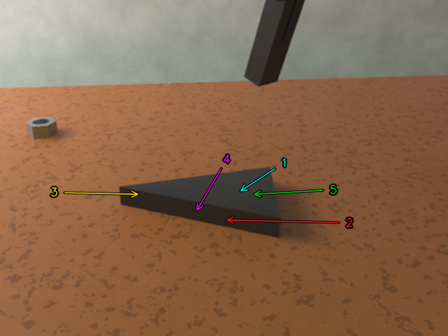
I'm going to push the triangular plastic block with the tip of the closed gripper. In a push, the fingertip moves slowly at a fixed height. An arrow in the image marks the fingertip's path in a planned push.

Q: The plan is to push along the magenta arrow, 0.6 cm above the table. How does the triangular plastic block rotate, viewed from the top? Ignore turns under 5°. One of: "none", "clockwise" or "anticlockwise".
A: anticlockwise
